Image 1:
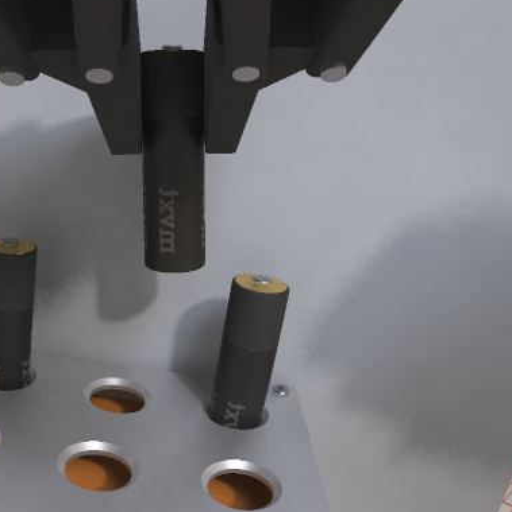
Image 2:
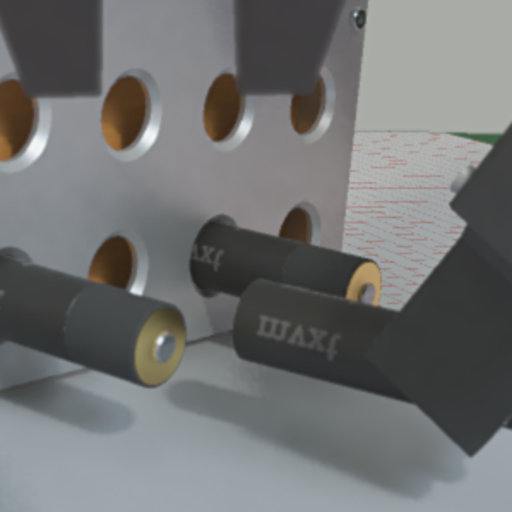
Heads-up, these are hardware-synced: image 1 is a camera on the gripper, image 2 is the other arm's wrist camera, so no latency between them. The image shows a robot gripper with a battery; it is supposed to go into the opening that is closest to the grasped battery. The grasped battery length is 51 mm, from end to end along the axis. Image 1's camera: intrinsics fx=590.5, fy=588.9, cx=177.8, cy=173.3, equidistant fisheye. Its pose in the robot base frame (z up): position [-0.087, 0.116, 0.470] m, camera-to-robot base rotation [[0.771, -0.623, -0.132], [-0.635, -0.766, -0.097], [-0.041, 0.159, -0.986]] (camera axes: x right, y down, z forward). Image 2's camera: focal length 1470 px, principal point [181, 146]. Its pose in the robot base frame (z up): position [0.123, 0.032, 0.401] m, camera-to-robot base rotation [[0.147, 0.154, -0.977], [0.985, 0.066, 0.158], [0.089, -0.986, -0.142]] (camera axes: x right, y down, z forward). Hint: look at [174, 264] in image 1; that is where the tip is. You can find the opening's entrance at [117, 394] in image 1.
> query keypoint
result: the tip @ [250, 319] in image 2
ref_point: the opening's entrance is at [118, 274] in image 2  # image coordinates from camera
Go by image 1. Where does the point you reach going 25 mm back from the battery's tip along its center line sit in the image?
[173, 160]
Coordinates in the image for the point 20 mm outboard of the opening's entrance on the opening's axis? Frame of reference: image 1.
[125, 328]
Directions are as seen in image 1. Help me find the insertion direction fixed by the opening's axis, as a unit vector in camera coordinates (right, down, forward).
[-0.14, 0.98, 0.16]
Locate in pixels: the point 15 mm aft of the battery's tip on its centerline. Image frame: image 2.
[329, 338]
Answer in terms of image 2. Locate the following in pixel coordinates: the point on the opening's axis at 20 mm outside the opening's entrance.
[198, 297]
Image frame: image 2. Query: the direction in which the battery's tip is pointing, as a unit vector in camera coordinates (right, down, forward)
[-0.86, -0.16, 0.49]
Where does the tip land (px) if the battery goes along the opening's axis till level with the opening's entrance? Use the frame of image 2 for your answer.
[84, 271]
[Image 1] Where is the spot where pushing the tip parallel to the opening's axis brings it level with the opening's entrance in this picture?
[154, 404]
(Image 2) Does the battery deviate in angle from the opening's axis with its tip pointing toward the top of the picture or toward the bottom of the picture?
down
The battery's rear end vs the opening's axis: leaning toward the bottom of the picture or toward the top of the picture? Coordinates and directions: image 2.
up
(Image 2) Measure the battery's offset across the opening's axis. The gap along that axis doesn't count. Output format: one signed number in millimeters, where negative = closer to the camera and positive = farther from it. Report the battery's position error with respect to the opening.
-10.1
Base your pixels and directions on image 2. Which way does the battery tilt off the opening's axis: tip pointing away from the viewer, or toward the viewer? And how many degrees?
8° toward
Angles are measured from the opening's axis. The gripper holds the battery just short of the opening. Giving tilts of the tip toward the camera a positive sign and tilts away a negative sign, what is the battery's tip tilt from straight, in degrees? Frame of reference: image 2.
+8°
